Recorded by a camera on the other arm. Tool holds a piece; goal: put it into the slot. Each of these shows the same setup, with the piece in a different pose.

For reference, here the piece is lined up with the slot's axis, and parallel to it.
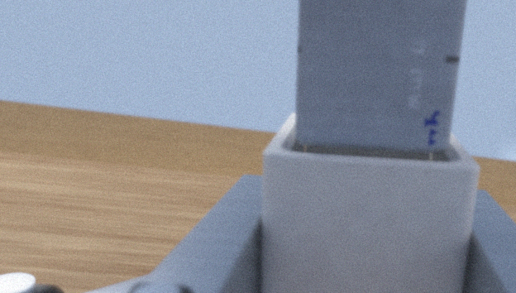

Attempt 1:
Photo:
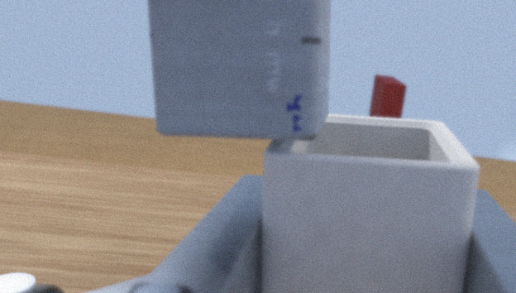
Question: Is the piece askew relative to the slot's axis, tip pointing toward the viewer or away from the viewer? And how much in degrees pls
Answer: 3 deg toward
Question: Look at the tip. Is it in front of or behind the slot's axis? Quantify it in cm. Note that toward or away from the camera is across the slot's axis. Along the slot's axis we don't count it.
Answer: 0.2 cm in front
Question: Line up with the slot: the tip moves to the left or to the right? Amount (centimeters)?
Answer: 2.1 cm right

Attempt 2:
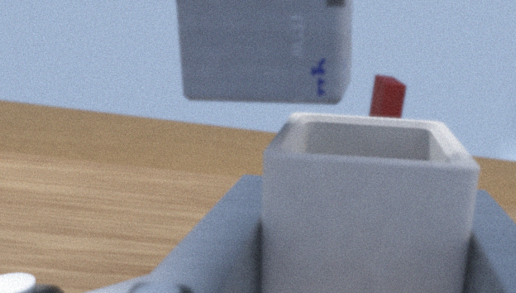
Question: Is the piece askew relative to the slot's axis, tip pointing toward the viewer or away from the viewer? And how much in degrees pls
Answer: 0 deg
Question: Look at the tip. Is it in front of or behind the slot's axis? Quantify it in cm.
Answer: 0.0 cm
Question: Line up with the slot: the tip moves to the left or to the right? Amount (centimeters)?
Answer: 1.7 cm right

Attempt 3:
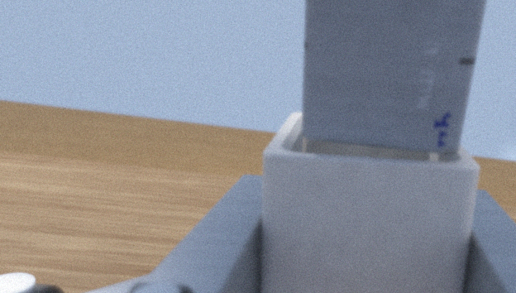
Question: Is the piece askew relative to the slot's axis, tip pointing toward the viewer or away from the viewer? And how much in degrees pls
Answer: 10 deg away
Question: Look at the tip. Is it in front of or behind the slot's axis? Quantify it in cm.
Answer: 0.2 cm in front
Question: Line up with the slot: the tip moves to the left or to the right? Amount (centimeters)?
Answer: 0.2 cm left

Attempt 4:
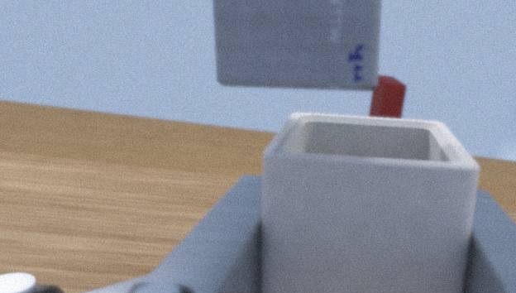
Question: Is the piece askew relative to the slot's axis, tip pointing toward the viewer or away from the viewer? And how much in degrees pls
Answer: 1 deg away
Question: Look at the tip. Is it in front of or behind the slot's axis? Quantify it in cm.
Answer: 0.0 cm
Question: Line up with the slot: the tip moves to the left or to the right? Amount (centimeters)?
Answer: 1.2 cm right

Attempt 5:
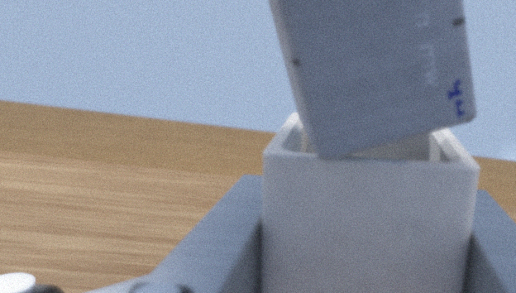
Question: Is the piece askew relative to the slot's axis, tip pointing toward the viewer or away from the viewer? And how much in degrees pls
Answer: 6 deg away
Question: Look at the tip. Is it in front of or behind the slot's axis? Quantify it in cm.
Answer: 0.6 cm in front
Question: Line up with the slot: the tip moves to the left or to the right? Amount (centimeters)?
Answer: 0.1 cm left

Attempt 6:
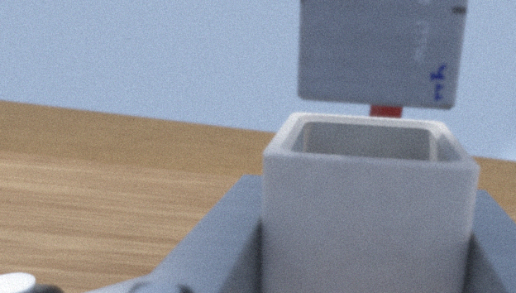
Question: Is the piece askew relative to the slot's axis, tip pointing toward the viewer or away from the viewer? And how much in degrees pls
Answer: 0 deg
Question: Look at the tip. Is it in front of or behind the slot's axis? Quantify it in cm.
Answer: 0.0 cm
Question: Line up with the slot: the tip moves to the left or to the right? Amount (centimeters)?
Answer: 0.0 cm

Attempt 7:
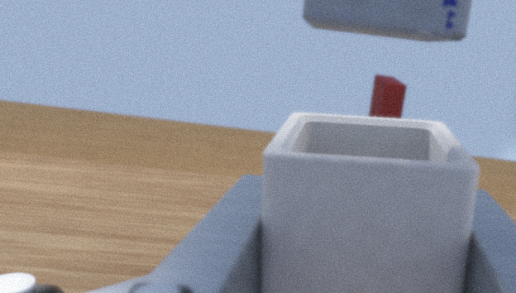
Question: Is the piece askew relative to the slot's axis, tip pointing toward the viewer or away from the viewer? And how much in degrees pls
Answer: 3 deg toward
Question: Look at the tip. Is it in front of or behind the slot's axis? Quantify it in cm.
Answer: 0.0 cm
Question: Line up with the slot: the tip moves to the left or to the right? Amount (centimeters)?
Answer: 0.0 cm
